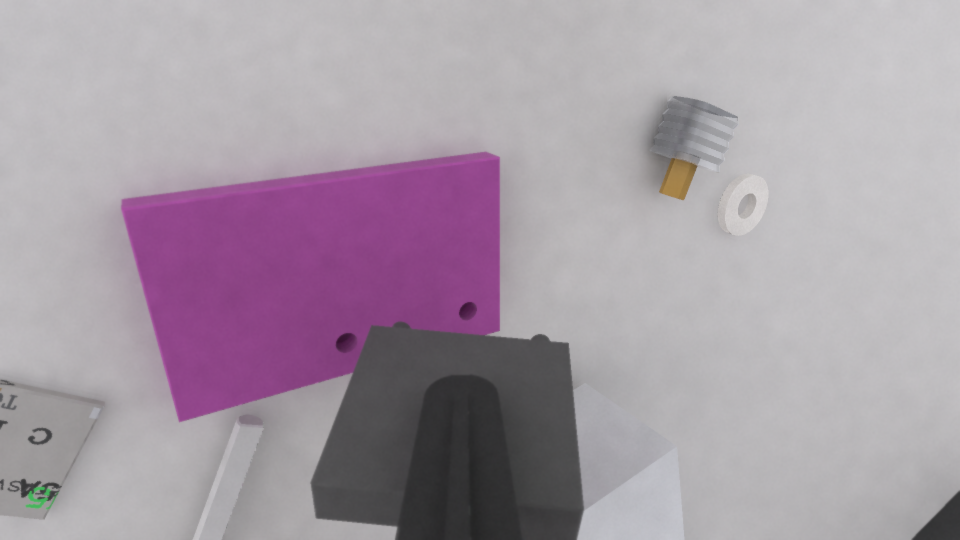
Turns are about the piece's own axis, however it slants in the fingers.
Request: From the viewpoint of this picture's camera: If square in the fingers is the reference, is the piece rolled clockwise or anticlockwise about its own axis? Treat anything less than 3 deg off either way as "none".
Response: clockwise
